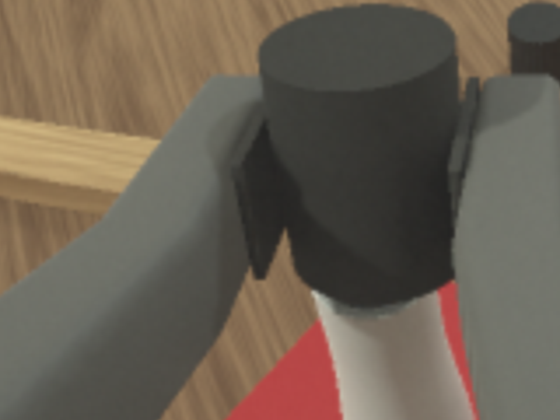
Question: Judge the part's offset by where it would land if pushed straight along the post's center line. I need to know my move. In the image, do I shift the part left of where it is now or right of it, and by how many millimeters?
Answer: Left of it, 1.8 mm
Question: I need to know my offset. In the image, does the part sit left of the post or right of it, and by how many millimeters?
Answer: Right of it, 1.8 mm
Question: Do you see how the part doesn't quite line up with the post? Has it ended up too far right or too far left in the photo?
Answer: It's ended up too far right.
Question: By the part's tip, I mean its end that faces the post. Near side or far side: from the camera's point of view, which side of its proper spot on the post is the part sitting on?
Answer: Near side
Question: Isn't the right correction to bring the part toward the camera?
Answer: No
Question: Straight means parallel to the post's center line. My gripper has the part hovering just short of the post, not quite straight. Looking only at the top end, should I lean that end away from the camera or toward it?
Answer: Toward the camera.
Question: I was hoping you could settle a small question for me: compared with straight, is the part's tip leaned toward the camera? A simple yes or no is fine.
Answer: Yes
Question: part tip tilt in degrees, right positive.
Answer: -4
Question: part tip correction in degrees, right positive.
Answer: 4
